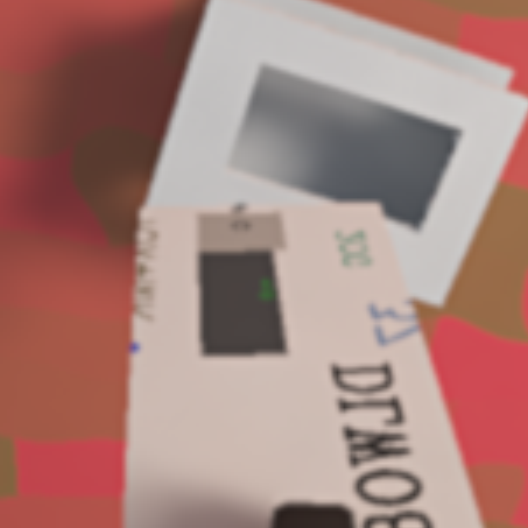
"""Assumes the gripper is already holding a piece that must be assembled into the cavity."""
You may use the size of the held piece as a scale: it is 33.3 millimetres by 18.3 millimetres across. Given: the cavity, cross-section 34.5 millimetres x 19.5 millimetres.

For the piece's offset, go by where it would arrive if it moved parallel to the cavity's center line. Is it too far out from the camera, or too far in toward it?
Too far out from the camera, 7 mm.
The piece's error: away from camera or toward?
Away from the camera.
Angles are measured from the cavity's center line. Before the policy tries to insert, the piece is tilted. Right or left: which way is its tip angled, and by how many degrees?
Left, 5 degrees
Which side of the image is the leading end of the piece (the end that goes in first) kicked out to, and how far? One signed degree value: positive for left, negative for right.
5°
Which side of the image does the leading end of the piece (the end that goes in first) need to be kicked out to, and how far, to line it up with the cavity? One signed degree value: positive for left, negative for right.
-5°
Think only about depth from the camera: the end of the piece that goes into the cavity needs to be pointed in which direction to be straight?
Away from the camera
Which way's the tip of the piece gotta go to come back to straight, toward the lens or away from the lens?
Away
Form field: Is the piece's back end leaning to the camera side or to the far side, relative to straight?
The back end leans 5° to the far side.
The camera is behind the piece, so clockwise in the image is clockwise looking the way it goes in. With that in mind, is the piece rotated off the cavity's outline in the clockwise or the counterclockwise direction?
It's rotated off in the counterclockwise direction.
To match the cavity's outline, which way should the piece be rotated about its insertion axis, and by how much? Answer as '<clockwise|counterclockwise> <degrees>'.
clockwise 17
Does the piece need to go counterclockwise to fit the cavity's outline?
No
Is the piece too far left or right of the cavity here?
left
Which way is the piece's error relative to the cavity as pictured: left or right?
Left
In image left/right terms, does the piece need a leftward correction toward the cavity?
No
